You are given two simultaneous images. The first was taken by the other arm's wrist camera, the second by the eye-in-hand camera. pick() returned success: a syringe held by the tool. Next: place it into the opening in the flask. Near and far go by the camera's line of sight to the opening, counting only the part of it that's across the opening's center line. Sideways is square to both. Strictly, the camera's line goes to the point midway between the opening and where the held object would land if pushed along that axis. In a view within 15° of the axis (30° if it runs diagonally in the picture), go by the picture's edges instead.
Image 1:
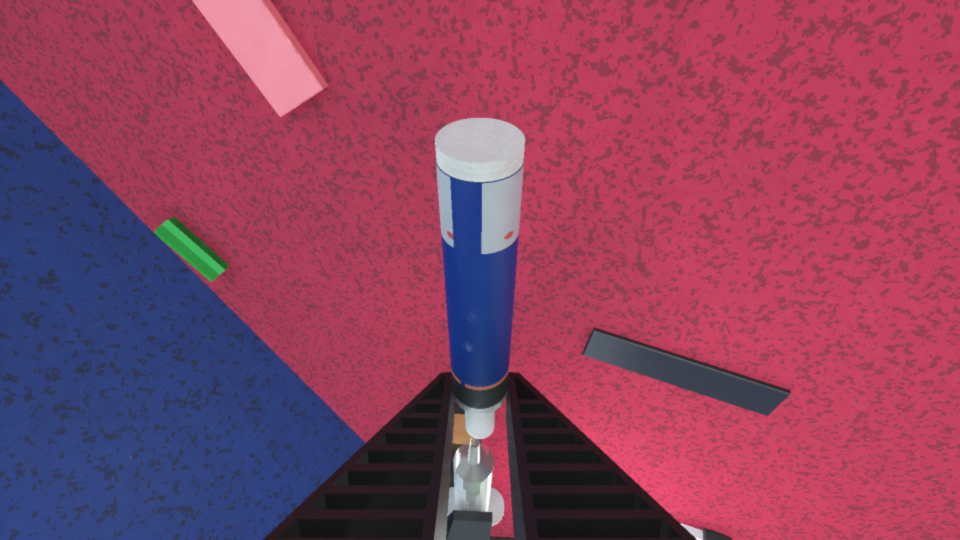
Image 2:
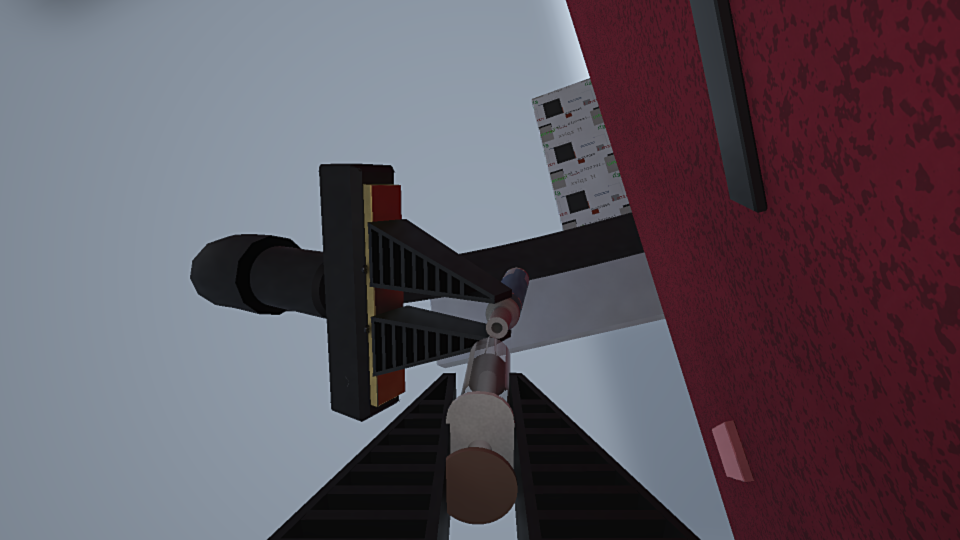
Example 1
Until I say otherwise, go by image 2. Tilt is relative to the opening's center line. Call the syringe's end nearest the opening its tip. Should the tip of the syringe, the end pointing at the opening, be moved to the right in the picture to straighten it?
Yes

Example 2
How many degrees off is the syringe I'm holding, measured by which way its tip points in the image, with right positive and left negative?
-6°

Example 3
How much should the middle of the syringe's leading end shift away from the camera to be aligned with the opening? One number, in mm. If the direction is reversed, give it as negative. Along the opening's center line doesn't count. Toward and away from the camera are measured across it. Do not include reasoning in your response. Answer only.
-2.1

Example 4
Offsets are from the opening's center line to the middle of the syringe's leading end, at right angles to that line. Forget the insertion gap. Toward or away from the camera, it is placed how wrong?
Too far away from the camera
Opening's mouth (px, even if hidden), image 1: (479, 425)
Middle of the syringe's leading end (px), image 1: (474, 442)
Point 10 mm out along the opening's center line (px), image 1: (479, 439)
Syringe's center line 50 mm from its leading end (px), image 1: (472, 485)
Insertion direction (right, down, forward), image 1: [0.00, -0.72, -0.69]
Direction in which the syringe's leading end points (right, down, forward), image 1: [0.03, -0.65, -0.76]
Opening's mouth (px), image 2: (496, 327)
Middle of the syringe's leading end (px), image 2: (491, 339)
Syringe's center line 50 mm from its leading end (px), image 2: (486, 393)
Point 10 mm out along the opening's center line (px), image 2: (494, 334)
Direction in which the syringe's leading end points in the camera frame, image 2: [0.06, -0.21, 0.98]
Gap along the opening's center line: 11.1 mm
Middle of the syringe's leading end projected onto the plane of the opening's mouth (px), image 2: (495, 331)
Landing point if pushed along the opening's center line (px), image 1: (474, 427)
